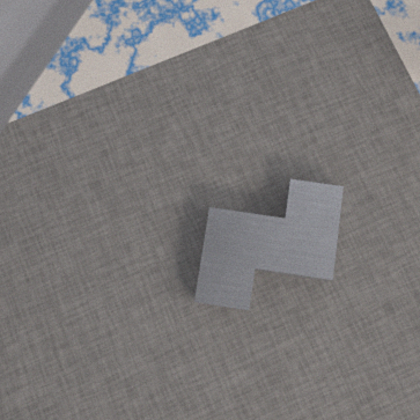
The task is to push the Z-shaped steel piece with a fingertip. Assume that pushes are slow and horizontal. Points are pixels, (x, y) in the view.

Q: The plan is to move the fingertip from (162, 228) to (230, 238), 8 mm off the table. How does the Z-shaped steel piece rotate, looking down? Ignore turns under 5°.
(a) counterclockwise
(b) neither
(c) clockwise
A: b
